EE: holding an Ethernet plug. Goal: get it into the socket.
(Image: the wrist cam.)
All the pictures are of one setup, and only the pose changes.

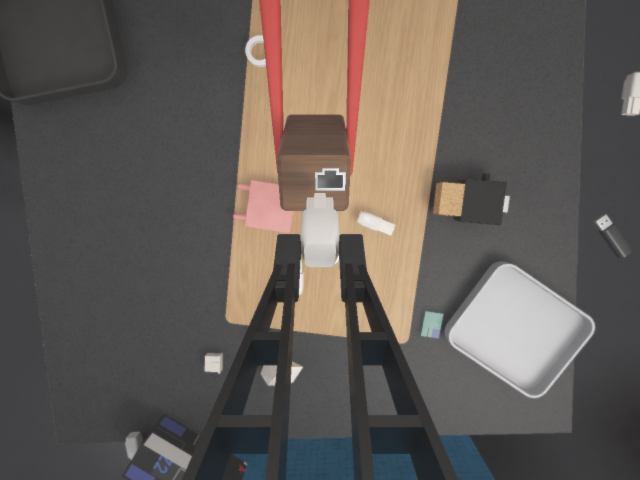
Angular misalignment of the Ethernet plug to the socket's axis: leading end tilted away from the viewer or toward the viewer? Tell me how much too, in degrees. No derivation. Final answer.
0.0 degrees

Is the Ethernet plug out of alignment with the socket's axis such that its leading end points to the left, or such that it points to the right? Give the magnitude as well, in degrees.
0.0 degrees

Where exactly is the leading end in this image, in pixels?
(320, 203)

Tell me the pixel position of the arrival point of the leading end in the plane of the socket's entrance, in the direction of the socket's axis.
(320, 188)

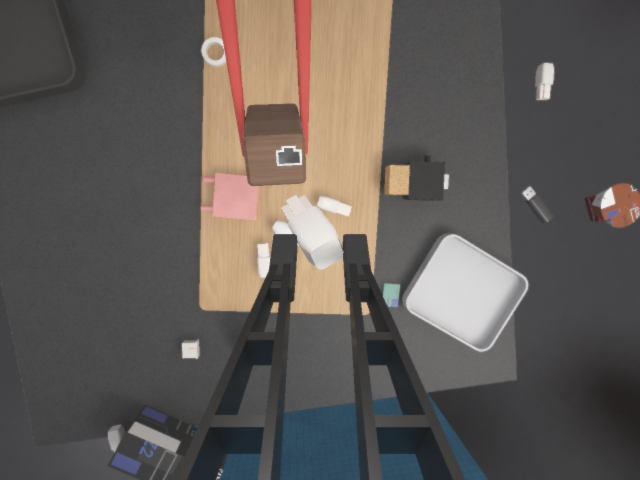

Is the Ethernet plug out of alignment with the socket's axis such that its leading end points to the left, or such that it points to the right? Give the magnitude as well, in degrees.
left, 14.8 degrees

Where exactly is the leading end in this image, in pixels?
(295, 206)

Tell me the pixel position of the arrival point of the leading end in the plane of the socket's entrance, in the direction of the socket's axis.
(289, 157)

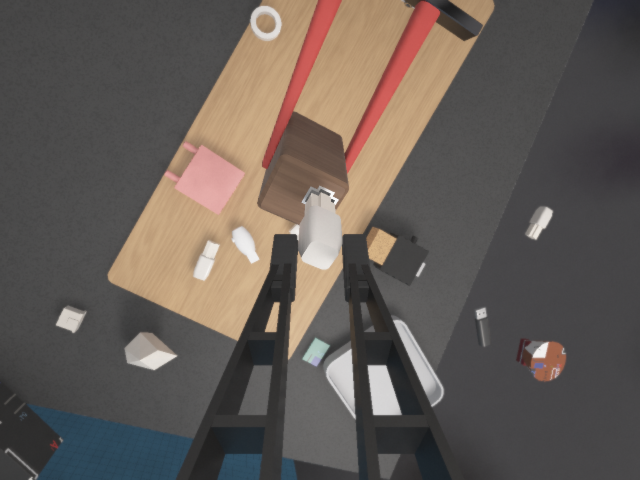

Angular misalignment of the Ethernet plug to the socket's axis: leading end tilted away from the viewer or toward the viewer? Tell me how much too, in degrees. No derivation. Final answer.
away, 0.1 degrees

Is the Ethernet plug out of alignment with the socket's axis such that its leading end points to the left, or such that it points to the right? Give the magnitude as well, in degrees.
right, 0.2 degrees

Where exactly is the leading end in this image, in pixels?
(320, 203)

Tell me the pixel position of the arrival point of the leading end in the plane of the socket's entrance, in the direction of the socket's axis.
(320, 200)

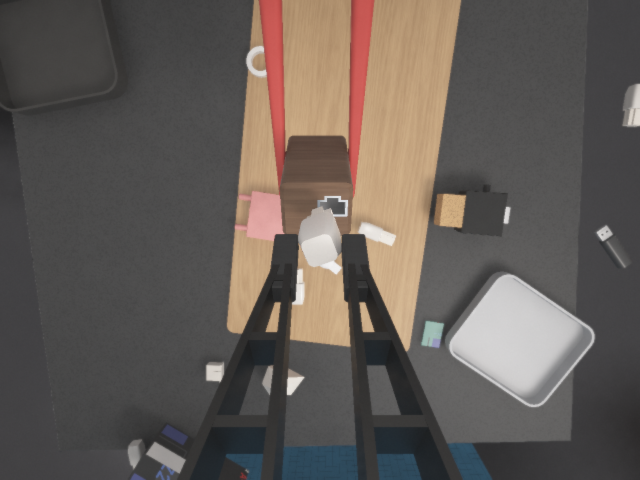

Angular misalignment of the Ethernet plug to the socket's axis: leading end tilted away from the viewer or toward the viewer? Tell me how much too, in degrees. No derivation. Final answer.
away, 15.2 degrees

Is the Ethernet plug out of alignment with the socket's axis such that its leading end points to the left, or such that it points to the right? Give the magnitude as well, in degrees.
right, 0.7 degrees

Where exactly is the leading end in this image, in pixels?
(321, 218)

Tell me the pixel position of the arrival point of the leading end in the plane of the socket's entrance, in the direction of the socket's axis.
(321, 208)

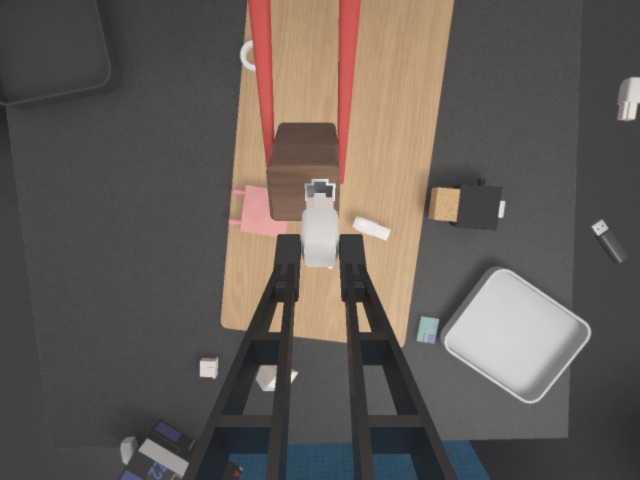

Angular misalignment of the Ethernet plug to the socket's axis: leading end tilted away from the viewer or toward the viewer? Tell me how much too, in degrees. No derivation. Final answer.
0.0 degrees

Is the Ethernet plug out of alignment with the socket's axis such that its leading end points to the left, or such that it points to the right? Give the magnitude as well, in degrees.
0.0 degrees

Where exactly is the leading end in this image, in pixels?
(320, 203)

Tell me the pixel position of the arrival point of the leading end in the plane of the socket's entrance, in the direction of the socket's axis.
(320, 192)

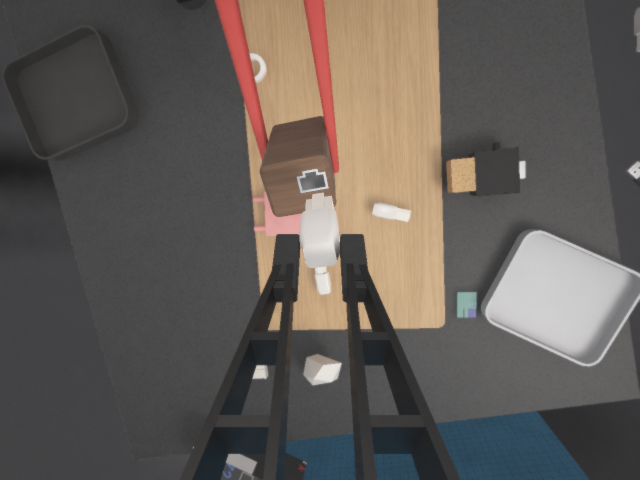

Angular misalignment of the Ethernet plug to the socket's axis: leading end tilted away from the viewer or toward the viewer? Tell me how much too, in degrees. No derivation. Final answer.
0.0 degrees

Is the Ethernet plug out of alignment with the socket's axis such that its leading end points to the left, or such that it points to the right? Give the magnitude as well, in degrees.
0.0 degrees

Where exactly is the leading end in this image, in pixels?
(320, 203)

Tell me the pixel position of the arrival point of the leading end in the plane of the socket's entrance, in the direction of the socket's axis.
(320, 181)

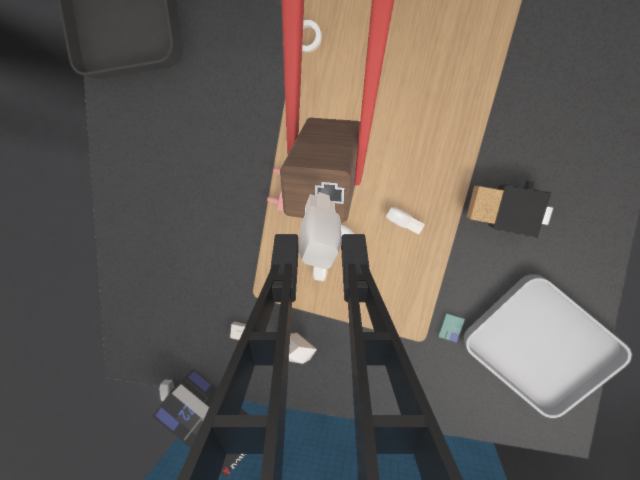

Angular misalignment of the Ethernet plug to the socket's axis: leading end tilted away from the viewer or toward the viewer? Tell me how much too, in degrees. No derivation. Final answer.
away, 7.1 degrees

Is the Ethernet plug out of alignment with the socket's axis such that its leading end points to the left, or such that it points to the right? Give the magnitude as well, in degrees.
left, 9.2 degrees

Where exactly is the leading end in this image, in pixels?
(319, 203)

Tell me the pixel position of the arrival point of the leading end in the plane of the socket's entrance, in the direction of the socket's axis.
(326, 184)

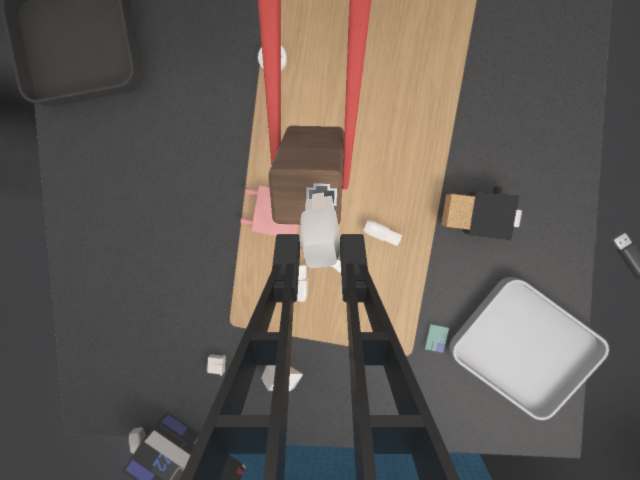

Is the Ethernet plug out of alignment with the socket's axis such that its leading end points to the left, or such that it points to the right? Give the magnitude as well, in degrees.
left, 3.7 degrees

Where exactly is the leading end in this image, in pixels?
(320, 203)

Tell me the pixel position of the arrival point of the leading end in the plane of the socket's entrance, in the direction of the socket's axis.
(321, 193)
